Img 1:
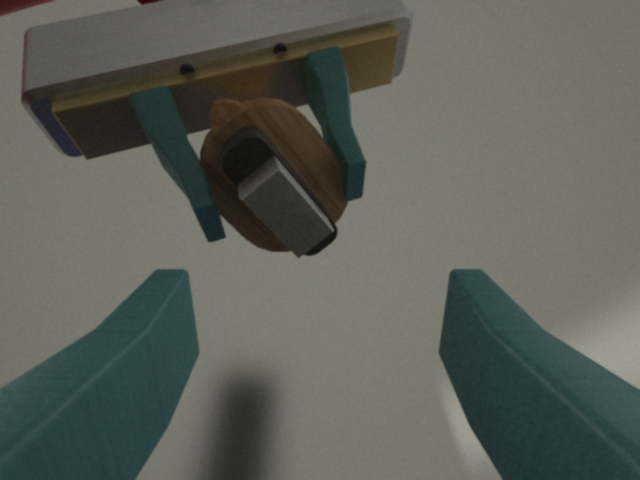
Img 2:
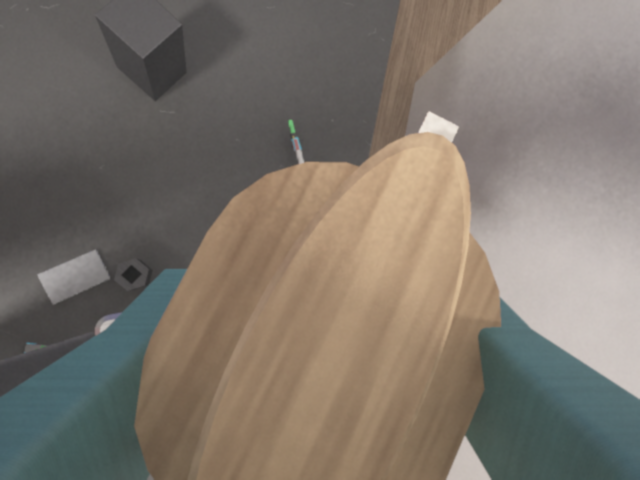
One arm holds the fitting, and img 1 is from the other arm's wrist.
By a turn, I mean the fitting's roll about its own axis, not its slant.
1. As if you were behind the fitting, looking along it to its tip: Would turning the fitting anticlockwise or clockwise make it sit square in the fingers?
anticlockwise

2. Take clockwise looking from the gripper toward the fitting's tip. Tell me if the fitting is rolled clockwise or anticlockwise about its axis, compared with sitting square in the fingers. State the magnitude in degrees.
26° clockwise

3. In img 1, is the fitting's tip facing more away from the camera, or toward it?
toward

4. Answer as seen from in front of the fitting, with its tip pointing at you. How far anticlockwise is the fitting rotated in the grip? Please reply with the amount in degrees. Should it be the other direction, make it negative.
26

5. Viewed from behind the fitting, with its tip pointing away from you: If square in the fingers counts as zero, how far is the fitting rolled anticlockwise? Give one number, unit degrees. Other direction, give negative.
-26
